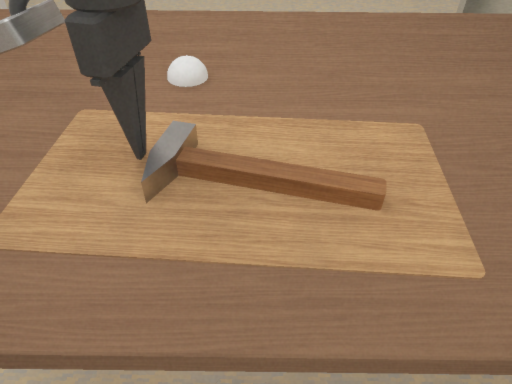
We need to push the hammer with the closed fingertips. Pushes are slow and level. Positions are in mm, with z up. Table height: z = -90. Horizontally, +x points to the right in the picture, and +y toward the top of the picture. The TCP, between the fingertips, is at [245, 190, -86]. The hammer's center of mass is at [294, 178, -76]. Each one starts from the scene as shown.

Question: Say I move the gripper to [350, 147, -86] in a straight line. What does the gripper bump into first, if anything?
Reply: The hammer

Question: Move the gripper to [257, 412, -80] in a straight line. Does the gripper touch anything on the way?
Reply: Yes.

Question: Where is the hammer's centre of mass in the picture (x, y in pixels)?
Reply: [182, 156]

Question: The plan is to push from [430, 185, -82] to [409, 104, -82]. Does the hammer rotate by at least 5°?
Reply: Yes.

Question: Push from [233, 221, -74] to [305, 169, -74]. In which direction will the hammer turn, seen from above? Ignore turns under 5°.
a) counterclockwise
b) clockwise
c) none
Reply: c

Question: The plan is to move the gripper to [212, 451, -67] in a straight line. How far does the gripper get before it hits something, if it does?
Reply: All the way

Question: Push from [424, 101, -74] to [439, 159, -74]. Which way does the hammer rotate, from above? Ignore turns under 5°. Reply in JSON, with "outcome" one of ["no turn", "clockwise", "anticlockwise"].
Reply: {"outcome": "anticlockwise"}

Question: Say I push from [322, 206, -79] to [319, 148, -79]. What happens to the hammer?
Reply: It slides, and turns clockwise by about 40° (seen from above).

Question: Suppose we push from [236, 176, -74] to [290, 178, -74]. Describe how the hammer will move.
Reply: It slides along with almost no turn.

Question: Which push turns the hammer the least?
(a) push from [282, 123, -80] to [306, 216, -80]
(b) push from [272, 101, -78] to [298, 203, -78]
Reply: (b)

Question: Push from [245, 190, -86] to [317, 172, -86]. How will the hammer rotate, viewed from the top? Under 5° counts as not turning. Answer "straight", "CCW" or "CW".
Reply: straight

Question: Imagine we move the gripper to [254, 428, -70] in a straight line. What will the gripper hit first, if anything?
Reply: The dome

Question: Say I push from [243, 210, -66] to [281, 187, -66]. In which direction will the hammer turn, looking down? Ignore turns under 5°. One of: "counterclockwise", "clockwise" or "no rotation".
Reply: no rotation
